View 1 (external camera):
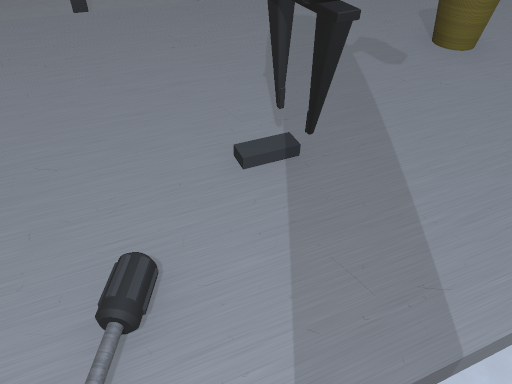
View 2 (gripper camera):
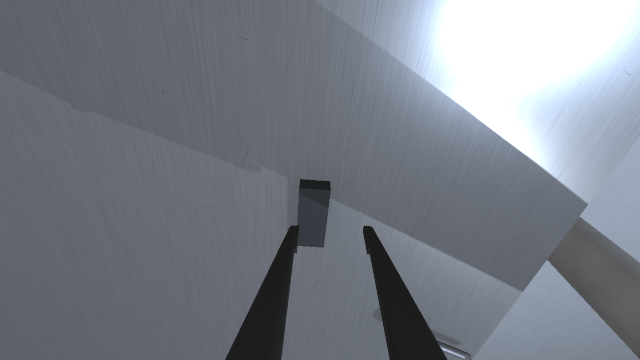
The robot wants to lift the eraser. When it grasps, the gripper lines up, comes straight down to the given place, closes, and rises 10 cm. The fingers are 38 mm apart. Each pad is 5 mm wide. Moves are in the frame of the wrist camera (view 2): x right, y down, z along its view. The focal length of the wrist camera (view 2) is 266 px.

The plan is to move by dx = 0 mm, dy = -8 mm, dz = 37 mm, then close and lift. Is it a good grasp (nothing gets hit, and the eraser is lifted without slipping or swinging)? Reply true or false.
false
